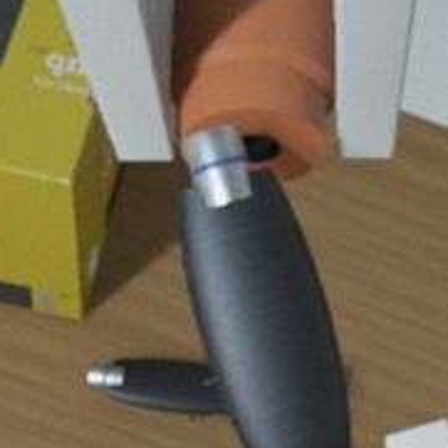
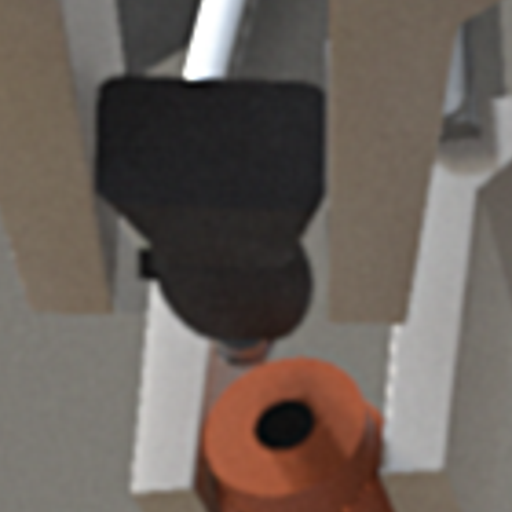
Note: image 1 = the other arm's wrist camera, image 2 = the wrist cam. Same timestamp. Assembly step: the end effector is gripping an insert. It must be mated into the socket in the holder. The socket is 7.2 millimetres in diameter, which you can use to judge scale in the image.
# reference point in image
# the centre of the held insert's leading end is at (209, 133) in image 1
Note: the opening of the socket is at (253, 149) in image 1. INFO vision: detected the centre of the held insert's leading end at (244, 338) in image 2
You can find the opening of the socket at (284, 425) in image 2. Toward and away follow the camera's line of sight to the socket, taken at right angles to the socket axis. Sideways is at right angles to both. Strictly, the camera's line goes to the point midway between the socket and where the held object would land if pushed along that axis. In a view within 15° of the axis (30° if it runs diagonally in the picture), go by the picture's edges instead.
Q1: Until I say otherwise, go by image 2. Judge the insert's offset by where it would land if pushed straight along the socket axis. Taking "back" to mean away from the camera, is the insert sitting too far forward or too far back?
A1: too far back
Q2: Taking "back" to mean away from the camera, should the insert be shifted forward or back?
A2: forward
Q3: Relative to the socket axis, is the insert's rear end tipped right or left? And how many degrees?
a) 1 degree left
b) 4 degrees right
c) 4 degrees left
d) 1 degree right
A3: b
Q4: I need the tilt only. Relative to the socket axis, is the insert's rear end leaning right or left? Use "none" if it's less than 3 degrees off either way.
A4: Right
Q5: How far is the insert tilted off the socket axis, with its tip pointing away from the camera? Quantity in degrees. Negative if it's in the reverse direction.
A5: 28
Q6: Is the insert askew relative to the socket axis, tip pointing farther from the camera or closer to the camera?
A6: Farther
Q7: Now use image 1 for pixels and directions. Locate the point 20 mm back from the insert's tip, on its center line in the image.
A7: (256, 294)
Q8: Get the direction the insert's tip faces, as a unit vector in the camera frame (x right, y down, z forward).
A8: [-0.28, -0.96, -0.05]
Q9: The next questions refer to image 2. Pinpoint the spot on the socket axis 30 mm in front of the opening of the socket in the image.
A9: (200, 249)
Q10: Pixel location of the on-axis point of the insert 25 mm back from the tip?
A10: (233, 276)
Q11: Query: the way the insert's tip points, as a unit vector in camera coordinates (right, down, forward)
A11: [-0.05, 0.07, 1.00]
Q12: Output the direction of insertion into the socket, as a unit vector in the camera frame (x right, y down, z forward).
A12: [0.21, 0.46, 0.86]
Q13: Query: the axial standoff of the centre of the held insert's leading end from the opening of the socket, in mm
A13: 3.7
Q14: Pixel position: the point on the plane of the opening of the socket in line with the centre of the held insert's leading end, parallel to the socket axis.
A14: (253, 358)
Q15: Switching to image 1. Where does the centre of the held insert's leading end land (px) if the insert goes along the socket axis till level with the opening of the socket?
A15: (210, 107)
